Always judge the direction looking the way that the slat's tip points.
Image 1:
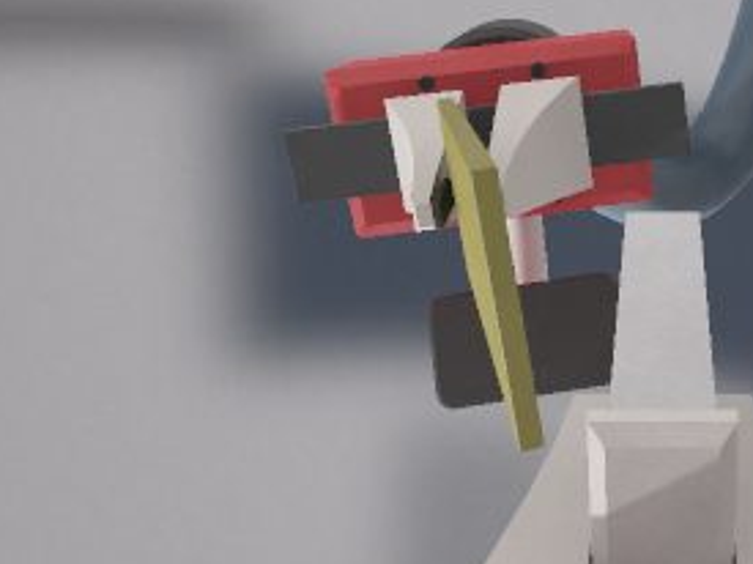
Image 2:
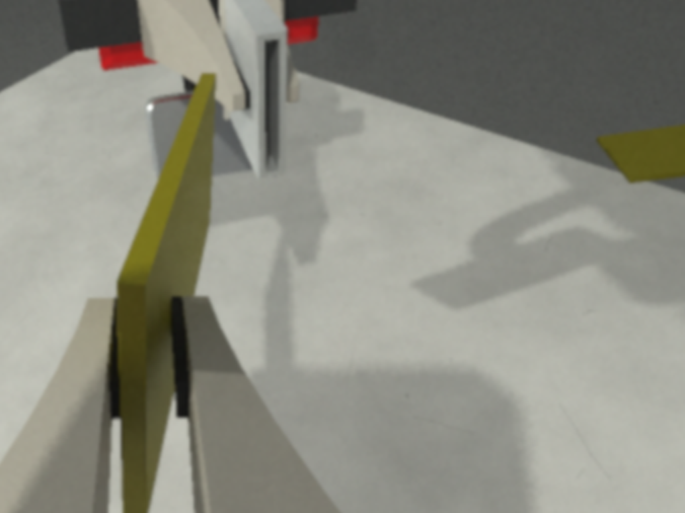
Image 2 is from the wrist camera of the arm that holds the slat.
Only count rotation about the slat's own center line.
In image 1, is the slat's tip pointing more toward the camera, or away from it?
toward
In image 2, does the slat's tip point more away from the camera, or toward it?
away
